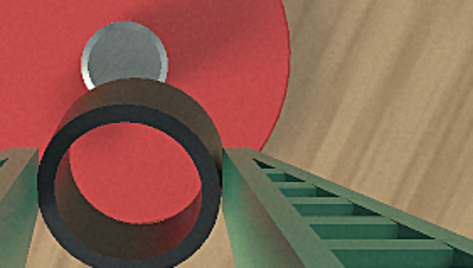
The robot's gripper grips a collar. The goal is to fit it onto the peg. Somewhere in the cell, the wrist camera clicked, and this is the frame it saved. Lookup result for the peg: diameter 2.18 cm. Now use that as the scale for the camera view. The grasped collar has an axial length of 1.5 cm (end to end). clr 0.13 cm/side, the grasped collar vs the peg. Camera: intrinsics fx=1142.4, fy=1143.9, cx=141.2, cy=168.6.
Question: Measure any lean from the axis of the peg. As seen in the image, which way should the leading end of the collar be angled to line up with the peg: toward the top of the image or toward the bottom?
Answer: bottom
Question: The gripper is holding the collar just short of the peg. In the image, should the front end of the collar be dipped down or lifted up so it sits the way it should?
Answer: down
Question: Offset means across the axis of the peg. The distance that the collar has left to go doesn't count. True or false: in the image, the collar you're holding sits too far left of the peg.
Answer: False
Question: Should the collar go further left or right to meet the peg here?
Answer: left
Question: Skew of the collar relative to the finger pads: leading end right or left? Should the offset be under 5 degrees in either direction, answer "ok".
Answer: Right
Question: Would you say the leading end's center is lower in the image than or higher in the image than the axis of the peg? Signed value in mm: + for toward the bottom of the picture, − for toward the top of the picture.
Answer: +12.5
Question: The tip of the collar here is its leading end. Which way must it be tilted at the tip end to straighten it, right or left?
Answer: left
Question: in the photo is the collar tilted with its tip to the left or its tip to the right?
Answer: right
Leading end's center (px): (137, 160)
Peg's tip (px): (124, 65)
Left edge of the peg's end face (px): (87, 65)
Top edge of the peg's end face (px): (124, 28)
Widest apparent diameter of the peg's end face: 74 px
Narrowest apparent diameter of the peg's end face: 73 px
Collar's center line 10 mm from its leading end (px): (131, 181)
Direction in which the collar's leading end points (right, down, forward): [0.11, -0.36, 0.93]
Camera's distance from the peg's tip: 28.6 cm
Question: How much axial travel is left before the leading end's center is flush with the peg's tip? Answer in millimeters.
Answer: Can't tell exactly when looking along the axis: probably 77 to 106 mm. A side view would settle it.
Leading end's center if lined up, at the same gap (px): (122, 89)
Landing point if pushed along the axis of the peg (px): (135, 115)
